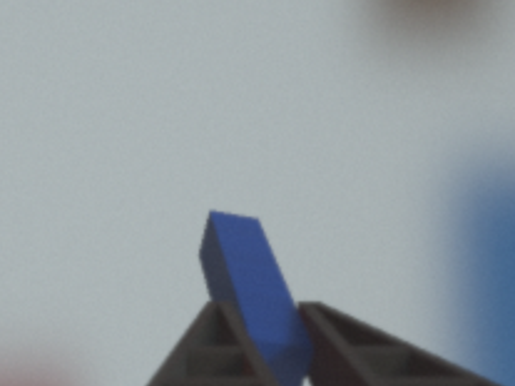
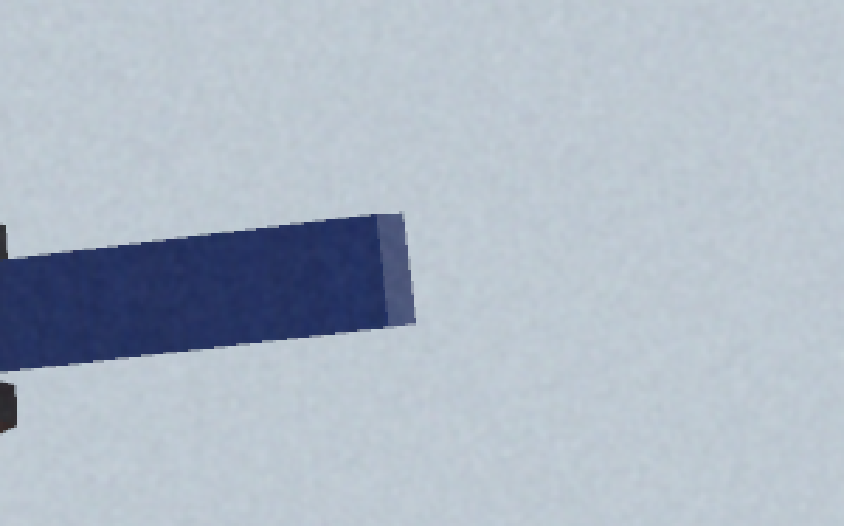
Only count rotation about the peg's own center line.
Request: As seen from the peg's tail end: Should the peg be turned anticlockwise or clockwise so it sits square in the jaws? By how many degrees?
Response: 10.4° anticlockwise
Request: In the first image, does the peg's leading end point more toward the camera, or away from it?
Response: away
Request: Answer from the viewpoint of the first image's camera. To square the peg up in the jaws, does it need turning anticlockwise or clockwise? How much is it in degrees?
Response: 10.4° anticlockwise
